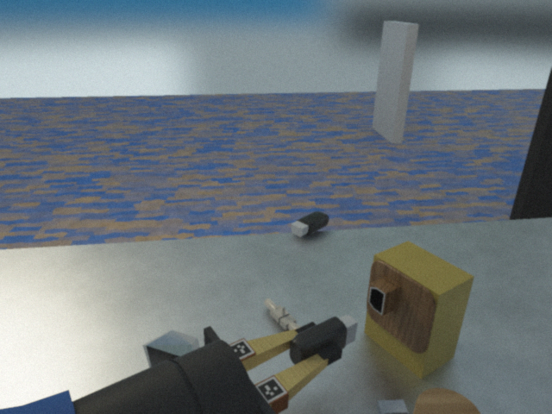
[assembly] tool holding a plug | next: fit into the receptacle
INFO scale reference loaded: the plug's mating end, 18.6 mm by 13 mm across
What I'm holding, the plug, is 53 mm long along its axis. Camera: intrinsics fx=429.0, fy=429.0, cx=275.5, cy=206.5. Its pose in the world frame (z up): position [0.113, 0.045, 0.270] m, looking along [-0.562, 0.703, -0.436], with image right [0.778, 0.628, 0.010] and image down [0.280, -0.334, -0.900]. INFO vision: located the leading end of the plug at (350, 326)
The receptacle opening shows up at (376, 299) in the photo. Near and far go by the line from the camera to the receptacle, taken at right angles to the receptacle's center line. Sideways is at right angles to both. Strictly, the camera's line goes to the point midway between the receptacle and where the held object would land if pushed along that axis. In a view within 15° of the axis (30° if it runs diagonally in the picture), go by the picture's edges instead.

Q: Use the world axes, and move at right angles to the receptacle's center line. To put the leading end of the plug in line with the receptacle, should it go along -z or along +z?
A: +z
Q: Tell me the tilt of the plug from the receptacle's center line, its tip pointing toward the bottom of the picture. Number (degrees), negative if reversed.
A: 0
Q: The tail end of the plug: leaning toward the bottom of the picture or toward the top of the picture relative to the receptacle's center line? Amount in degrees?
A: 0 degrees
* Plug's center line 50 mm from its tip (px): (298, 352)
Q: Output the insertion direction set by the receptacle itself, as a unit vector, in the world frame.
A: [0.29, 0.96, 0.00]
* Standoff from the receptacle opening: 25.9 mm
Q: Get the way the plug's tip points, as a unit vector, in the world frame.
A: [0.29, 0.96, 0.00]
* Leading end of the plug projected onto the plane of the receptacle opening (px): (374, 314)
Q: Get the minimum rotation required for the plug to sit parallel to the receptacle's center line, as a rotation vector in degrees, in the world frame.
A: [0, 0, 0]
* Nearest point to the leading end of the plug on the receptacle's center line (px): (352, 311)
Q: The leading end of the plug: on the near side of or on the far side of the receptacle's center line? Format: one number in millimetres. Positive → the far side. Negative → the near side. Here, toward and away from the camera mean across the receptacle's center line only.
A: 10.7
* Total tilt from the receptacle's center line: 0 degrees
